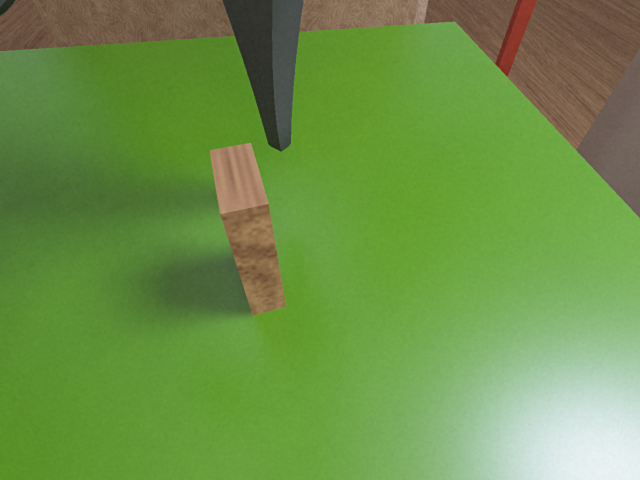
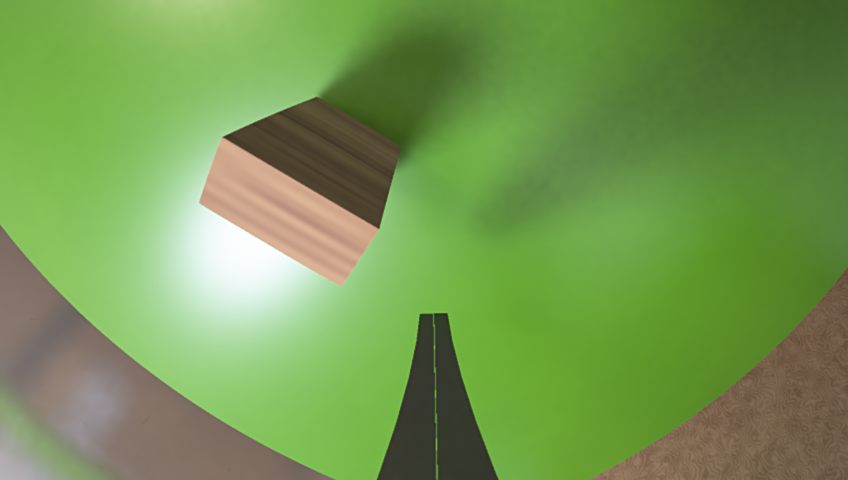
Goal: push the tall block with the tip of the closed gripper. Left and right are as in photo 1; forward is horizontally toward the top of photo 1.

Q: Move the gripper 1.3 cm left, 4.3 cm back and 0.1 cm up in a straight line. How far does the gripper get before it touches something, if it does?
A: About 3.5 cm
